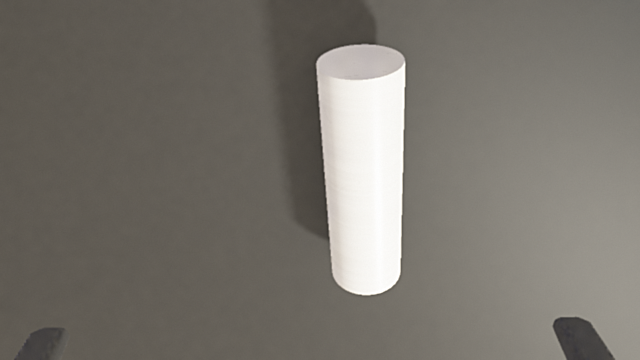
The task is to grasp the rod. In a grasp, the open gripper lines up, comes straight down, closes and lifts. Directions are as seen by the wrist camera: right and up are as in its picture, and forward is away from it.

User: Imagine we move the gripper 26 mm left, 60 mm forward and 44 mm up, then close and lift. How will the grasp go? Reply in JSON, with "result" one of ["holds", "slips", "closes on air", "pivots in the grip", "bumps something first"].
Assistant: {"result": "bumps something first"}

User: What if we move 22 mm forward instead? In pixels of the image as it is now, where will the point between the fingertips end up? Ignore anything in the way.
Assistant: [314, 301]

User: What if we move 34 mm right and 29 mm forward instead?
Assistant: [455, 295]
